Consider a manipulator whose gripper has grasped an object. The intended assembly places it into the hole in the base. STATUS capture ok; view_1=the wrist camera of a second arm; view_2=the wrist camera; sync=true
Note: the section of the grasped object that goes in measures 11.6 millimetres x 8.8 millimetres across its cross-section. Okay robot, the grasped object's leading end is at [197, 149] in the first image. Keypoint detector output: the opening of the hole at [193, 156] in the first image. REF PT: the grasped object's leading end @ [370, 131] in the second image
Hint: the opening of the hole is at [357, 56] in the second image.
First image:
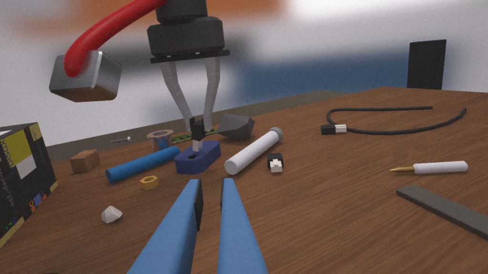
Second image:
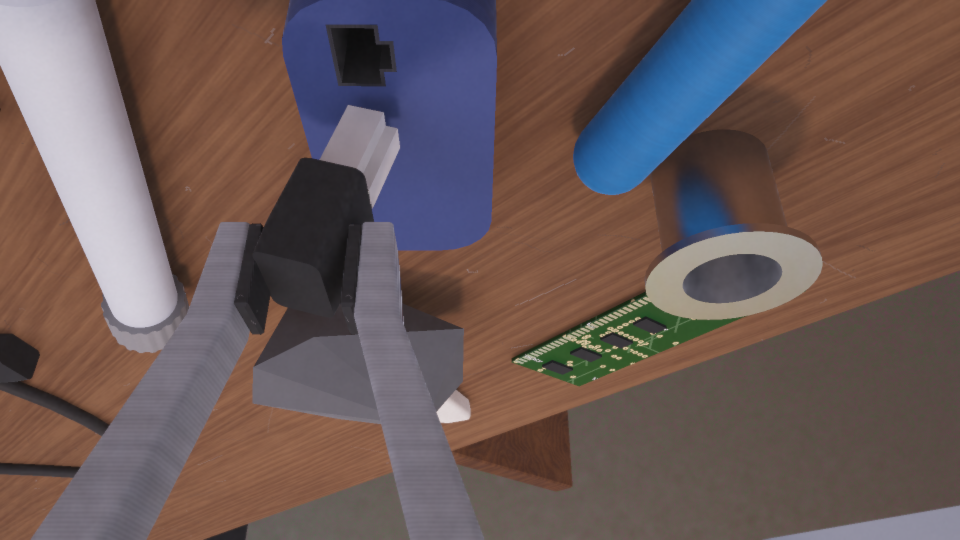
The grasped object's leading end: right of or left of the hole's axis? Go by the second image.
right
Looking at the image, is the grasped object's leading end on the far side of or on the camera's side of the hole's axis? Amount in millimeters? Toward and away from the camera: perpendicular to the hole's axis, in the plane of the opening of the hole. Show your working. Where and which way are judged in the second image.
The second image: tip at [370, 131], hole at [357, 56]
The first image: tip at [197, 149], hole at [193, 156]
Let g be the gap along the axis, d the offset away from the second image's camera, and s the offset to the right in the second image
s ≈ 3.7 mm
In the second image it looks 12.4 mm out along the axis: 0.68 g + 0.73 d - 0.02 s = 12.4
In the first image it looks 7.8 mm out along the axis: 0.94 g + 0.24 d + 0.23 s = 7.8
Solving: g = 4.0 mm, d = 13.4 mm
So: far side, 13.4 mm
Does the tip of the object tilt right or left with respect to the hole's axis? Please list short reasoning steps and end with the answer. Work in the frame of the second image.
Tip at [370, 131]
30 mm back along its center line: [305, 264]
If it were straight, that would be at [355, 272]
The difference has a component of 51.2 px left
At about 6.4 px/mm, that's 51.2 / 6.4 = 8.0 mm
Its rear end leans asin(8.0 / 30) = 15° that way, so its tip points right
So: right
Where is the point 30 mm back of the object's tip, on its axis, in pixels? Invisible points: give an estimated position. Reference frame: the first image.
[199, 126]
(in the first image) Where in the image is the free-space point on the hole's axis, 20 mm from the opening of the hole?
[190, 140]
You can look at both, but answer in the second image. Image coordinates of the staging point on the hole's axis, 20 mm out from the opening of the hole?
[345, 147]
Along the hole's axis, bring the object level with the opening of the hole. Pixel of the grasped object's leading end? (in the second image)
[372, 114]
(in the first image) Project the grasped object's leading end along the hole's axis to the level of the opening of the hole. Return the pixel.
[197, 152]
